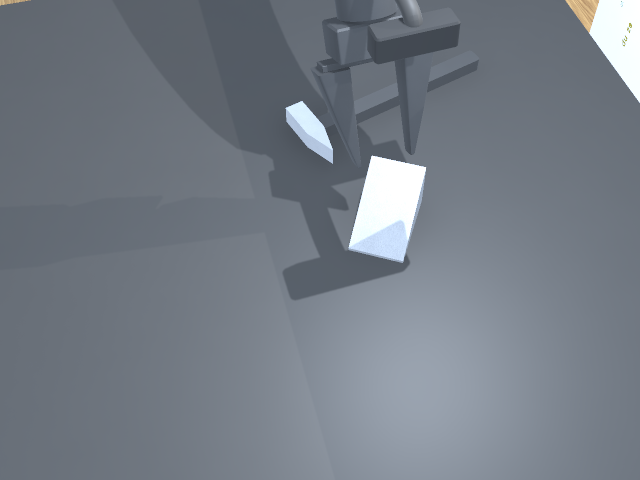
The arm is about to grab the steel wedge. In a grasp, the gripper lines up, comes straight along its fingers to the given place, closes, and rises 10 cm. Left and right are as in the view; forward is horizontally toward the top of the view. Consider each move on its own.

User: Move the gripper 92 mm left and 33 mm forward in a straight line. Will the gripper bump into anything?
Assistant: No

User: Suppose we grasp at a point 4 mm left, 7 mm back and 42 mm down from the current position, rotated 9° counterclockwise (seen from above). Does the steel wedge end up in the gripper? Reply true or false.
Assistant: false

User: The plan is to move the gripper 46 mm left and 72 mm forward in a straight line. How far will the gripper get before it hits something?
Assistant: All the way
